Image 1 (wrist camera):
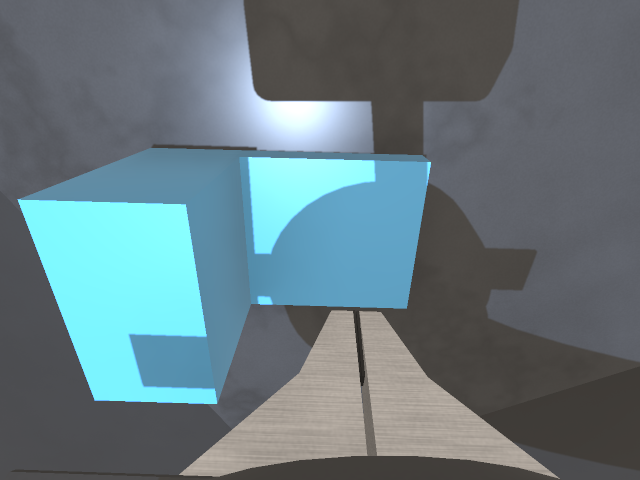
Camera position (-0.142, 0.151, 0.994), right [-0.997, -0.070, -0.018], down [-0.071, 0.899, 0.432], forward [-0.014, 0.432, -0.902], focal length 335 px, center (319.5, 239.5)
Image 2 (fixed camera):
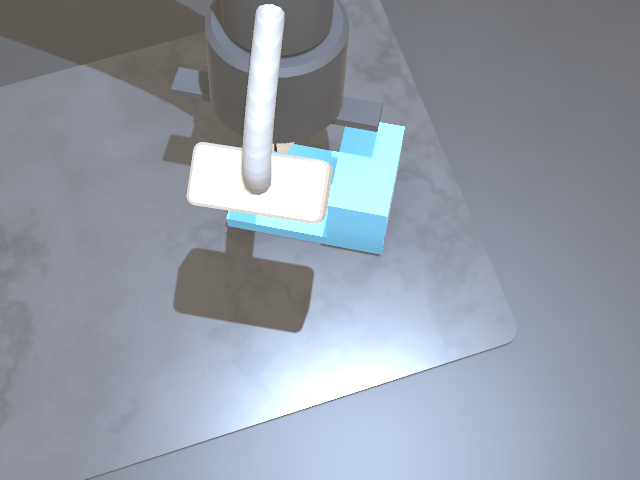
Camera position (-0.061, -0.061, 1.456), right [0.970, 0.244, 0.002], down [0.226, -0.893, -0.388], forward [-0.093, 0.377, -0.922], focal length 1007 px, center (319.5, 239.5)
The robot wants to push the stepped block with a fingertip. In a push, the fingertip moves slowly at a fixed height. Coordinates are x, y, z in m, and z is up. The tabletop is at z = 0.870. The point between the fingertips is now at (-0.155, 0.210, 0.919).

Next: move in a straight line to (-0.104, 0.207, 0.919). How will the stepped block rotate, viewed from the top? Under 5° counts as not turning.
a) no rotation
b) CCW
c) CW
a

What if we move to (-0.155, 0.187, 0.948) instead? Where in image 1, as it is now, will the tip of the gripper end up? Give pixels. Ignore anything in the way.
(383, 320)

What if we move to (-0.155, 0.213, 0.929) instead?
(356, 352)

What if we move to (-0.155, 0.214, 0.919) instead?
(353, 327)
